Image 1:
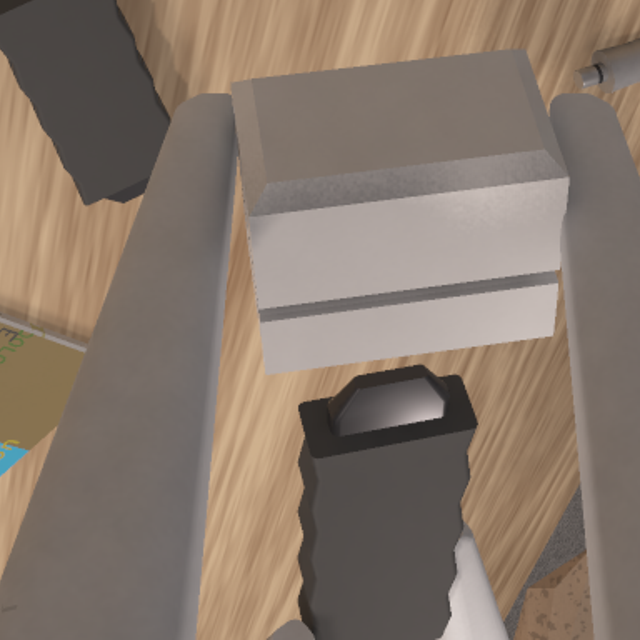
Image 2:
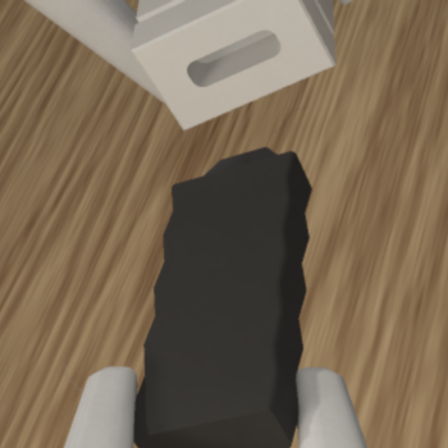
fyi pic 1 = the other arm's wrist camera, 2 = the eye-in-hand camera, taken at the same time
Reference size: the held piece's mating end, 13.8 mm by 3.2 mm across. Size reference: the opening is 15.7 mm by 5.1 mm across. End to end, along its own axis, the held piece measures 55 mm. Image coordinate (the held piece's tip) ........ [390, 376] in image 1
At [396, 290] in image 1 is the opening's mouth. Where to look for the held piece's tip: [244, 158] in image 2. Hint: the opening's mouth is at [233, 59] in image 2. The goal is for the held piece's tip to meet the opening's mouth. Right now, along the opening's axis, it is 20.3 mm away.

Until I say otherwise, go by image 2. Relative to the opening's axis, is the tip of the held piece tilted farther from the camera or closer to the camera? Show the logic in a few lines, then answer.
If it were straight, the held piece would be seen about 36° from end-on
It's seen about 38° from end-on
Its tail end leans 38 - 36 = 2° farther from the camera, so its tip points closer to the camera
Final answer: Closer
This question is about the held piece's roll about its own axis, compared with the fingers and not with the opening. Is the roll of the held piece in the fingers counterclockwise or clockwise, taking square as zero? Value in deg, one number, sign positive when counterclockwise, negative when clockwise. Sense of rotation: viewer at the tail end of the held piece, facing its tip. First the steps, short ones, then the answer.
Across its tip, its midline runs from [219, 165] to [270, 150]
Square in the fingers, that would run from [217, 156] to [272, 159]
So it's rolled about 23° counterclockwise
Final answer: +23
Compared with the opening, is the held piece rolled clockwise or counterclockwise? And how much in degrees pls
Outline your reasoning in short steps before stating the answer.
Across its tip, its midline runs from [219, 165] to [270, 150]
Matched to the opening, that would run from [220, 167] to [269, 148]
So it's rolled about 5° clockwise
Final answer: Clockwise, 5°
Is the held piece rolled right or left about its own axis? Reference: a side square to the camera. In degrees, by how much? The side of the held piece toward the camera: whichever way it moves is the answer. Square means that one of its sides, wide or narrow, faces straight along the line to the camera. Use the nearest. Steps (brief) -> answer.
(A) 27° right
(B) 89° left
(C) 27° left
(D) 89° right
Across its tip, its midline runs from [219, 165] to [270, 150]
Square to the camera, that would run from [217, 155] to [272, 161]
So it's rolled about 27° left
Final answer: C
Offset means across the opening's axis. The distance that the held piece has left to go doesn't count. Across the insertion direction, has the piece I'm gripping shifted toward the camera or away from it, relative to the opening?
It has shifted away from the camera.
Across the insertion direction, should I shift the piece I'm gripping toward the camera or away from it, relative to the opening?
I should shift it toward the camera.
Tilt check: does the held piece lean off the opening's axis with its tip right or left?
Right
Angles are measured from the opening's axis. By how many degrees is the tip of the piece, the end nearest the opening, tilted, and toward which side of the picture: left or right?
3° to the right
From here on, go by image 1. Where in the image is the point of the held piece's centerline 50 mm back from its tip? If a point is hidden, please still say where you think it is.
[374, 609]
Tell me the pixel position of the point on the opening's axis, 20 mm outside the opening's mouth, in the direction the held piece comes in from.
[397, 410]
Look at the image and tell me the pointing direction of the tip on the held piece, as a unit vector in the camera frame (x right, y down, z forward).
[0.05, -0.71, -0.70]
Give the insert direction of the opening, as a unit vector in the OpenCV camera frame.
[-0.01, -0.71, -0.71]
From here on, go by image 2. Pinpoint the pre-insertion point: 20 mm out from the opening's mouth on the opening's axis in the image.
[229, 133]
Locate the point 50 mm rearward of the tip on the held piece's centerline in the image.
[215, 413]
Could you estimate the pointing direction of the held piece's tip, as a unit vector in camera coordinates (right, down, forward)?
[0.08, -0.74, 0.67]
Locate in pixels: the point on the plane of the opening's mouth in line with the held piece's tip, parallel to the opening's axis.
[248, 82]
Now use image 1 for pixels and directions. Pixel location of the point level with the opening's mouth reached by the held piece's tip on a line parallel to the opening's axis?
[388, 253]
